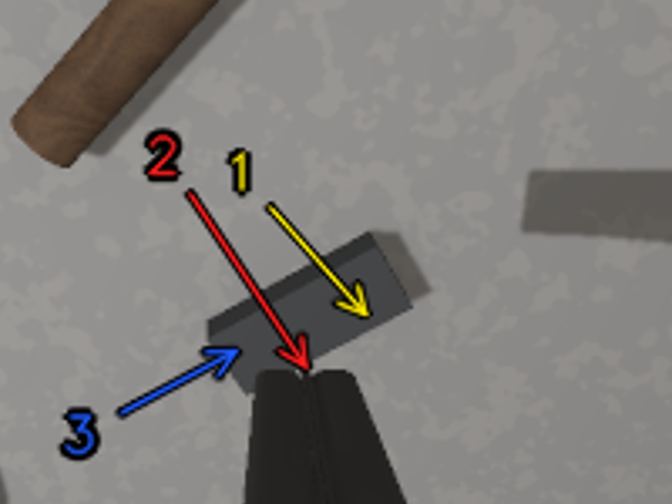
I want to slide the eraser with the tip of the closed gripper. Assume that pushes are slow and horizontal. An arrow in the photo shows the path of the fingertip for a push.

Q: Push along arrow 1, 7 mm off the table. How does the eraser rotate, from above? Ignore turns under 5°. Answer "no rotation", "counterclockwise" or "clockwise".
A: clockwise
